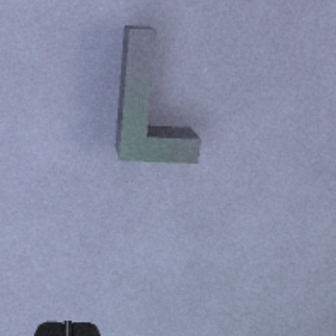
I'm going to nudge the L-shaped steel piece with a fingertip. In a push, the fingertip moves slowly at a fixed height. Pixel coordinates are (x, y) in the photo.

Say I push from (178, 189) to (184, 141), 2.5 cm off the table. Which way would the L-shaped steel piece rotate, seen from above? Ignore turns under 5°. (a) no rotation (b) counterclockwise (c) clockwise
b
